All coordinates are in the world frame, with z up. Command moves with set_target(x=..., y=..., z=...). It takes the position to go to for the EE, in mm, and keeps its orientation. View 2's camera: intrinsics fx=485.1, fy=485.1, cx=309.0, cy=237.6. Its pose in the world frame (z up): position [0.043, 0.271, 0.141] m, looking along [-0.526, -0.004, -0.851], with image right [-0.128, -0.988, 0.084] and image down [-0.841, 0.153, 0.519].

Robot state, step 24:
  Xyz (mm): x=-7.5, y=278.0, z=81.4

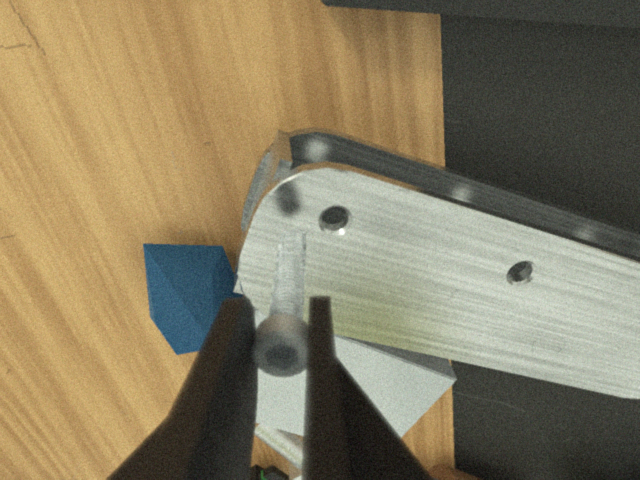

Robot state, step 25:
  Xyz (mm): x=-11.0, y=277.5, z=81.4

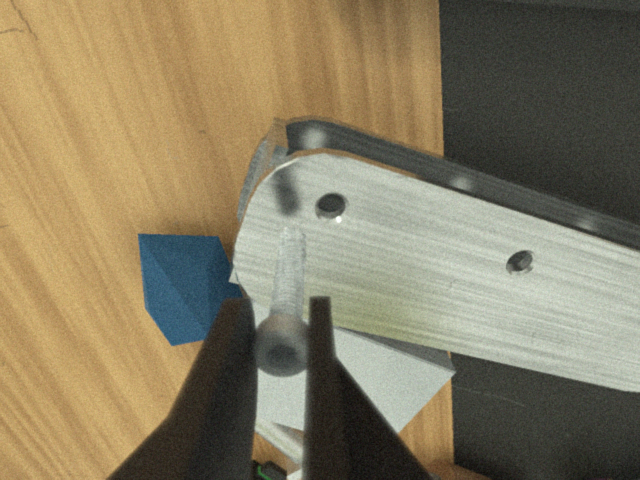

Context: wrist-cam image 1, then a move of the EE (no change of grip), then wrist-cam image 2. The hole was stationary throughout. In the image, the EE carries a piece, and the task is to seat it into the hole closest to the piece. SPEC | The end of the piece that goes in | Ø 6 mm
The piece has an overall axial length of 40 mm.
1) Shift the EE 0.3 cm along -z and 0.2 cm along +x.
set_target(x=-9.0, y=277.5, z=78.4)
